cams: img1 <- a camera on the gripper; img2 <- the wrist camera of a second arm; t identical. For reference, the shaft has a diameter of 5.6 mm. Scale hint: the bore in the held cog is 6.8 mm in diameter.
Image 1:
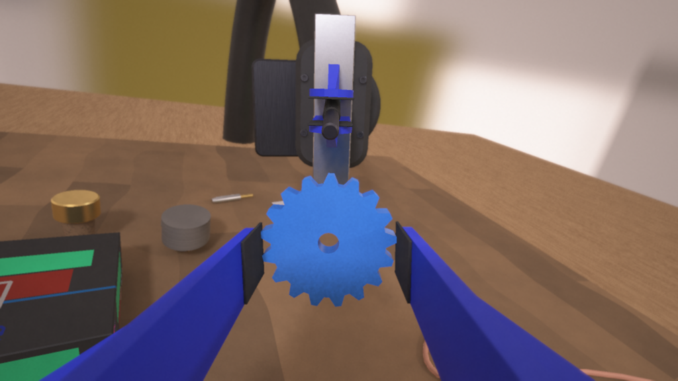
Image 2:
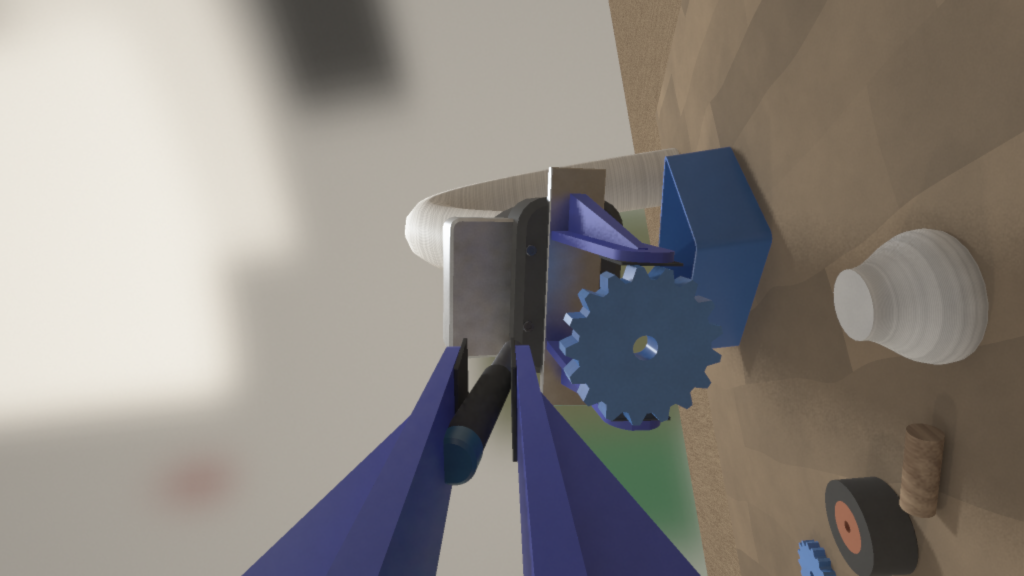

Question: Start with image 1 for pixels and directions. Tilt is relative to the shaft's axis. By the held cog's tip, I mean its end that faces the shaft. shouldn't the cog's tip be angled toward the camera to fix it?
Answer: yes
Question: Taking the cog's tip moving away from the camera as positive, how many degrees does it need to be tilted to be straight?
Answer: -15°
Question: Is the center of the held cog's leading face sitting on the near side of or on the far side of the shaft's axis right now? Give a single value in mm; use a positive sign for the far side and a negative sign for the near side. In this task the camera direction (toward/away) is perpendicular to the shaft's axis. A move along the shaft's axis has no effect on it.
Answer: 33.8
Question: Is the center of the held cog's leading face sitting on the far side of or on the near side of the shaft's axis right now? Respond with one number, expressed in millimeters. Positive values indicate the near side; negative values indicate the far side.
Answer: -33.8
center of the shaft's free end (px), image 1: (330,131)
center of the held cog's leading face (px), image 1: (329,236)
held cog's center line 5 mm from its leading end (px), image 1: (328,241)
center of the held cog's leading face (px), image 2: (645,348)
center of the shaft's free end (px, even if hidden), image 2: (513,349)
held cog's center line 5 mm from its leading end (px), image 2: (638,343)
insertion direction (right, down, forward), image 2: [-0.15, 0.15, -0.98]
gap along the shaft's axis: 8.0 mm
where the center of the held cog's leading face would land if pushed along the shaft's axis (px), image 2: (648,356)
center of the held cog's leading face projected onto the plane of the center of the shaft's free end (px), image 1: (329,224)
